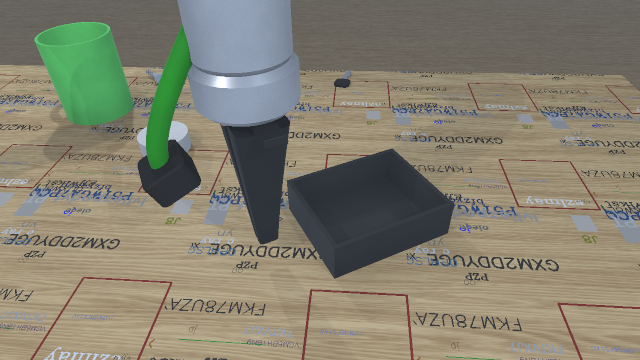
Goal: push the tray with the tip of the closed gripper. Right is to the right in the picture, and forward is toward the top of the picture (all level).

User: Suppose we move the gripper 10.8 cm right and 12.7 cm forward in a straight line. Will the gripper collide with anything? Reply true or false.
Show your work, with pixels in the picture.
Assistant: Path of the gripper's tip: [266, 237] to [378, 151]
Height above the table: 2.1 cm to 2.1 cm
After 3.3 cm, a finger hits the tray at [298, 197].
Answer: true
